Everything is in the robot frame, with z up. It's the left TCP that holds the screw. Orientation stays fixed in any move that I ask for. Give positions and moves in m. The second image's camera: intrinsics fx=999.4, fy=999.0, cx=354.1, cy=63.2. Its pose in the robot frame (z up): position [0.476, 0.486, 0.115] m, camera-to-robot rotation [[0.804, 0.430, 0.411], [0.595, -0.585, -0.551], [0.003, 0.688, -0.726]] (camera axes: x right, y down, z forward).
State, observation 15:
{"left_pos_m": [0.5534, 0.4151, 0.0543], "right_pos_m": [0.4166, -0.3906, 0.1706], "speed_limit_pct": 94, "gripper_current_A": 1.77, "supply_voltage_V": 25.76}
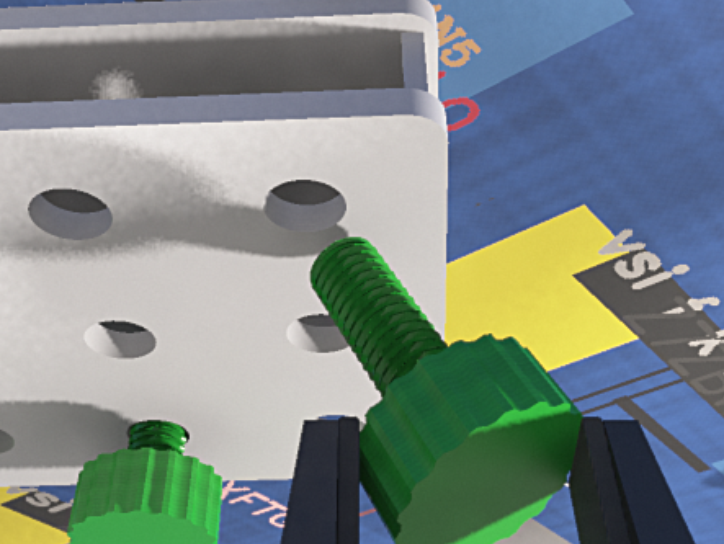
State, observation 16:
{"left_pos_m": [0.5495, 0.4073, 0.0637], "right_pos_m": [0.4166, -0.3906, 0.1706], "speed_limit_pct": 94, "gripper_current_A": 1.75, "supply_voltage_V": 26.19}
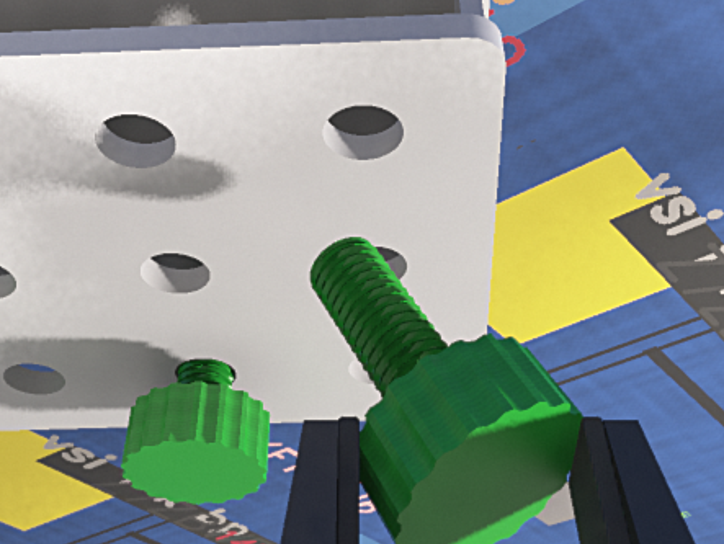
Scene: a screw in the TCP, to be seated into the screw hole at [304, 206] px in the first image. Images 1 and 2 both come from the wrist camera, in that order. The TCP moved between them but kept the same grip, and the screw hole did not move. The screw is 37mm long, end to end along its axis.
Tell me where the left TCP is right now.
[0.5495, 0.4073, 0.0637]

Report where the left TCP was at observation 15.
[0.5534, 0.4151, 0.0543]
